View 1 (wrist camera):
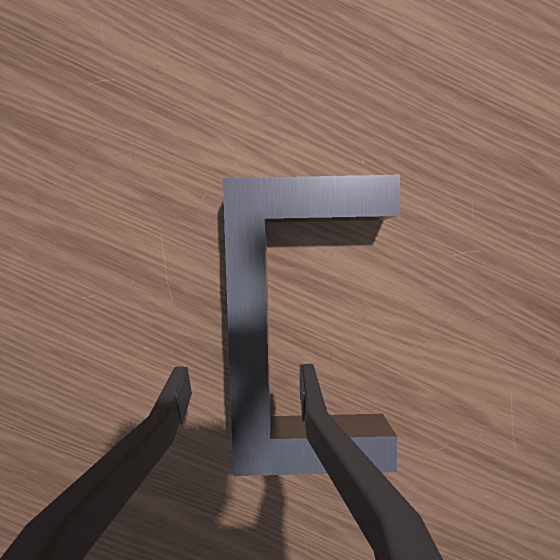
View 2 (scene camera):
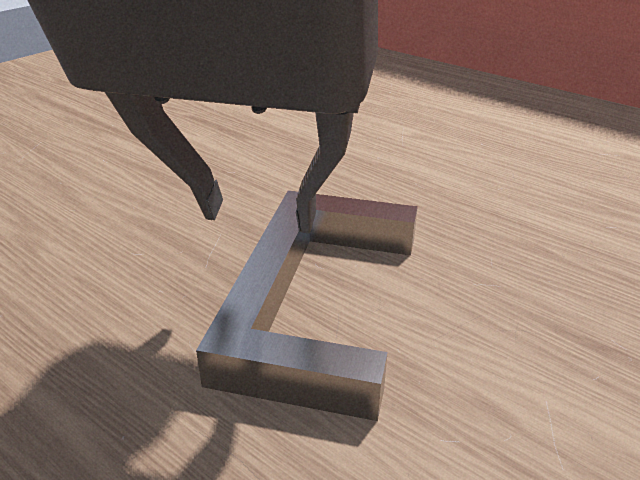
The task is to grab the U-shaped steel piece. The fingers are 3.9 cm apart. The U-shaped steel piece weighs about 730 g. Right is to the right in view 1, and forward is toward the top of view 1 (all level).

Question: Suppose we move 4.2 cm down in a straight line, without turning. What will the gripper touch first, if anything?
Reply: Nothing
